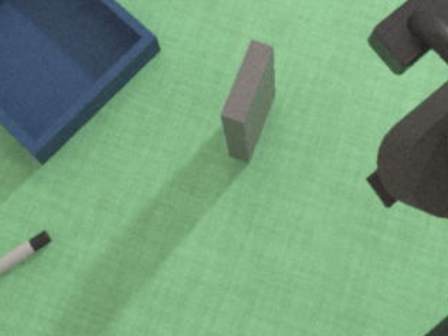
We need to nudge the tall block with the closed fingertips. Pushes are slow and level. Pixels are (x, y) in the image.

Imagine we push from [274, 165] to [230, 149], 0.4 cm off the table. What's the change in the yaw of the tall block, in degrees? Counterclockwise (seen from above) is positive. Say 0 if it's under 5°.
-31
